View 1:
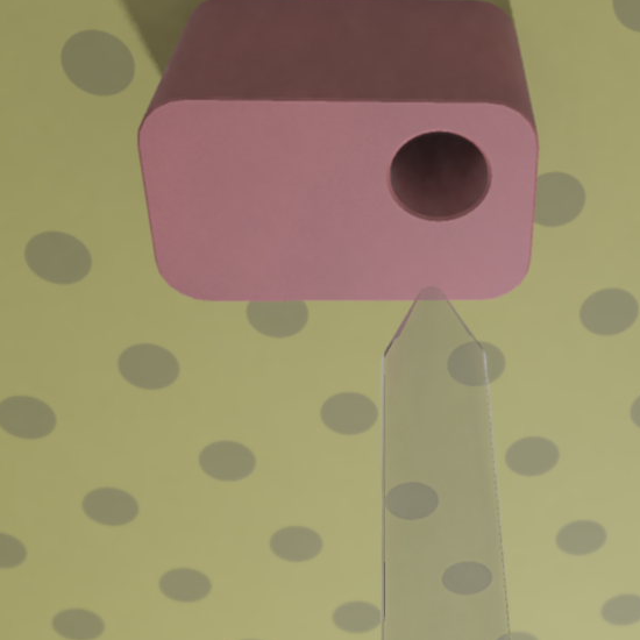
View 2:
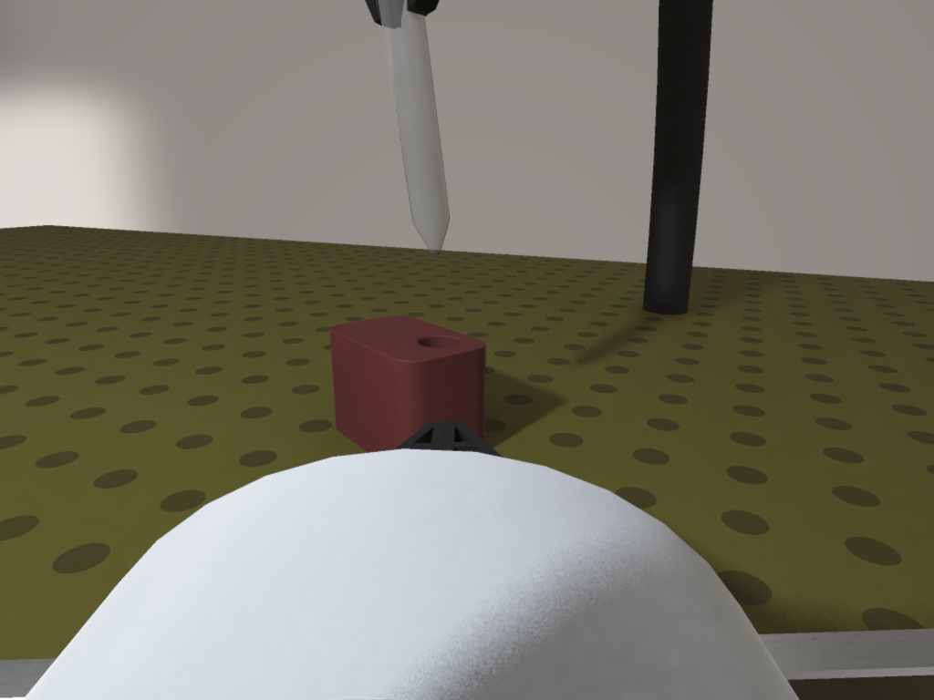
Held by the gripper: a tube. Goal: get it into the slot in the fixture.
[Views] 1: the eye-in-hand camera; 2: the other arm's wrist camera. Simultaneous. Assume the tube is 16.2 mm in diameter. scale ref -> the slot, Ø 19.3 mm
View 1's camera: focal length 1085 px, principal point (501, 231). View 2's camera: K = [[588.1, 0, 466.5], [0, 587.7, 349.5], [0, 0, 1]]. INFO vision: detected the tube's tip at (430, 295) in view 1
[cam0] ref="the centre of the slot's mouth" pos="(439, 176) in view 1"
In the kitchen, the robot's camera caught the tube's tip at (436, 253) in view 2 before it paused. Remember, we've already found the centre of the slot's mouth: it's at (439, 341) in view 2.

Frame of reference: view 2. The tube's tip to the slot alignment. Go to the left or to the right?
right

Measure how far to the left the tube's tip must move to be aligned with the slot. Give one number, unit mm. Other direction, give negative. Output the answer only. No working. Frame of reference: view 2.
-1.2

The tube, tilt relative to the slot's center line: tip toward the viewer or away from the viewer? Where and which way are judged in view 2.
away

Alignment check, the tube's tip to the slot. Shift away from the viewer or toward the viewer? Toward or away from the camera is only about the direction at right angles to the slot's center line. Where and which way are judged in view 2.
toward

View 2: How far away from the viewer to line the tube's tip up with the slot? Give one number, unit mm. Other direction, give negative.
-1.8

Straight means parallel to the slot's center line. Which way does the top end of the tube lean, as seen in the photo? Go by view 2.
Left
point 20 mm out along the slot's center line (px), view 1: (441, 232)
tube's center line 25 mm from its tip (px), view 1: (436, 416)
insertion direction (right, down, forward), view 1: [-0.07, -0.54, 0.84]
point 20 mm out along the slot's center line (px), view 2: (439, 297)
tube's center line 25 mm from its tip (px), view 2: (427, 194)
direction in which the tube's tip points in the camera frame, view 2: [0.12, 0.91, 0.40]
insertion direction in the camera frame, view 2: [0.00, 0.96, 0.29]
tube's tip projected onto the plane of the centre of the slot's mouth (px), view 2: (436, 340)
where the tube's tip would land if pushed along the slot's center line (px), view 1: (428, 176)

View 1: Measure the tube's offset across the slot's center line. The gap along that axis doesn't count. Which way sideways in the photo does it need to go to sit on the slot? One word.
right

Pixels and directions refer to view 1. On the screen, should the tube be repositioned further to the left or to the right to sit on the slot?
It should be repositioned further to the right.
